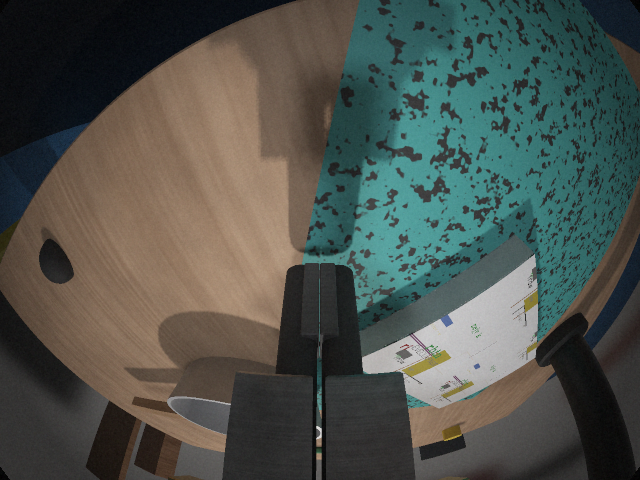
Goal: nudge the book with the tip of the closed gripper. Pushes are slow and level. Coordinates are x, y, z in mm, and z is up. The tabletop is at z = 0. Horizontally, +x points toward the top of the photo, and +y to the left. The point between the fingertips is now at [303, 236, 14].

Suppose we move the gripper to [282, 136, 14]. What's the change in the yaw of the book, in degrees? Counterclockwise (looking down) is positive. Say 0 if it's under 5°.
-15

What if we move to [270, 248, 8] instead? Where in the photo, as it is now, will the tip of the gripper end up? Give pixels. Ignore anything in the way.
[297, 315]

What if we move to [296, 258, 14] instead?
[272, 290]

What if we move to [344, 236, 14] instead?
[319, 190]

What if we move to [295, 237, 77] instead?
[316, 429]

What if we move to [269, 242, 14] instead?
[308, 325]
